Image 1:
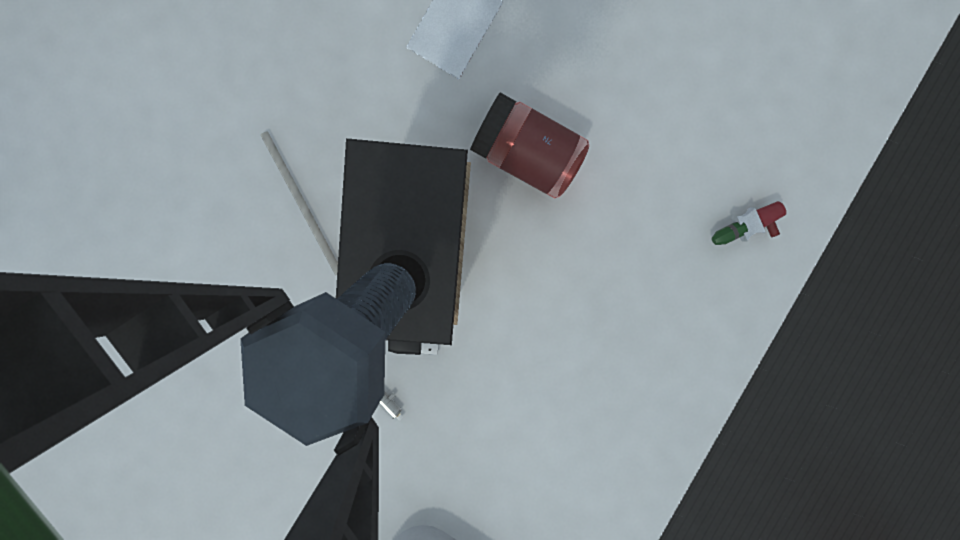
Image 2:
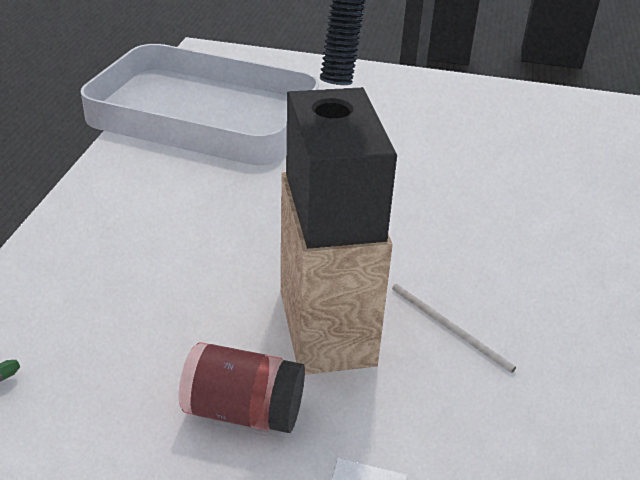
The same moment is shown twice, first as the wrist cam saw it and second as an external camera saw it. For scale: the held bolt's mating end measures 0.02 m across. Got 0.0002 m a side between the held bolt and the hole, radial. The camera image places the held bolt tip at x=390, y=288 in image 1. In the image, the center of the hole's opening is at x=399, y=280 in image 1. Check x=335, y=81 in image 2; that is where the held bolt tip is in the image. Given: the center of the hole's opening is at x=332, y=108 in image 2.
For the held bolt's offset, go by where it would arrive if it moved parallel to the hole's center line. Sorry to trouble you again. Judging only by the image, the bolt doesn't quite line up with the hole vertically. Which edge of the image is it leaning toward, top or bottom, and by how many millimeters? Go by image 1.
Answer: Bottom, 1.2 mm
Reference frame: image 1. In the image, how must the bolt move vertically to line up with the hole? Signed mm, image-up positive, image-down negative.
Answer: +1.2 mm
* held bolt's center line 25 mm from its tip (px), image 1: x=367, y=312
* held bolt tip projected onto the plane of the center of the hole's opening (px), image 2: x=334, y=106
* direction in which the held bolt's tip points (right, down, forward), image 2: [-0.14, 0.90, 0.40]
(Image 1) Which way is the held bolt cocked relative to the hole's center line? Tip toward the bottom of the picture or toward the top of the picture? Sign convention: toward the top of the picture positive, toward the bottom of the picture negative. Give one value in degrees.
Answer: +12
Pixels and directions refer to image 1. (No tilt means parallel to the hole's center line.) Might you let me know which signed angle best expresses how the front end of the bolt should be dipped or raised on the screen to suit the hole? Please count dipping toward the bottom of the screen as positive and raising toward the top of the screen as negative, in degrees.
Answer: +12°
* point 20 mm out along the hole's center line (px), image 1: x=393, y=286
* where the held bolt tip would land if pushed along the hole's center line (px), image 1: x=395, y=283
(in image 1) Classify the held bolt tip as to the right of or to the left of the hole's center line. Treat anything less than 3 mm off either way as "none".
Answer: none
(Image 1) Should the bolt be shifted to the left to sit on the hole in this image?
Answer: No
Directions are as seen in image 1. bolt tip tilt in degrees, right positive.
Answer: 10
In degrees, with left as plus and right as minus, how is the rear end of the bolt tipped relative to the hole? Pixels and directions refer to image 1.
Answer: +10°
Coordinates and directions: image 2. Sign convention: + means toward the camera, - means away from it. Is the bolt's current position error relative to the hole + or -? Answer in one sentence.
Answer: The error is -.
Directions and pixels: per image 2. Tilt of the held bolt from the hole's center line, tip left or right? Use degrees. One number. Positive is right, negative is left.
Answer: -6
